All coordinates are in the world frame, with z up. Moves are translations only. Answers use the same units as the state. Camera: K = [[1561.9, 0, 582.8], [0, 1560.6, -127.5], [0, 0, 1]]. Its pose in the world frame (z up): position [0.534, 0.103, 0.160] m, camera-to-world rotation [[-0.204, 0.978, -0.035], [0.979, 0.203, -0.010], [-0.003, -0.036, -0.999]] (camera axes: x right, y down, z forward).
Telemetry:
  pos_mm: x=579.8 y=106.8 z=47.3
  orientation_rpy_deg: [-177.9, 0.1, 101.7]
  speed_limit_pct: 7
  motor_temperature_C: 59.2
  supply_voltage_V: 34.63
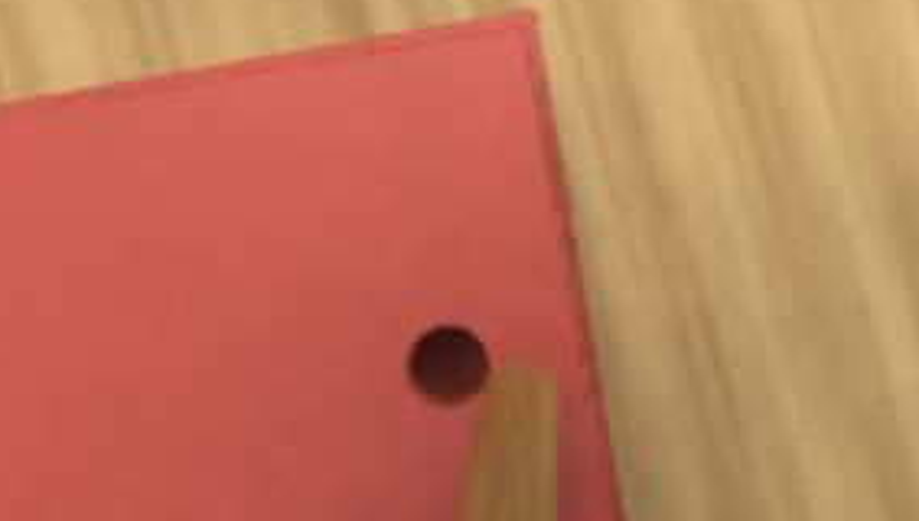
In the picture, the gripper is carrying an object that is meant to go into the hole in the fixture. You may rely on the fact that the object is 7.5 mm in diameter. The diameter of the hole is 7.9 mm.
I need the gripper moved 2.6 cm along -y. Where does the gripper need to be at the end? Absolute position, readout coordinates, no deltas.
x=579.8 y=80.8 z=47.3

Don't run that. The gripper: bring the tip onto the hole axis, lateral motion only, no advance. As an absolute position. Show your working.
Now at x=579.8 y=106.8 z=47.3
Move by x=-0.9 y=-7.7 z=0.0
x: 579.8 - 0.9 = 578.9
y: 106.8 - 7.7 = 99.1
z: 47.3 + 0.0 = 47.3
So: x=578.9 y=99.1 z=47.3
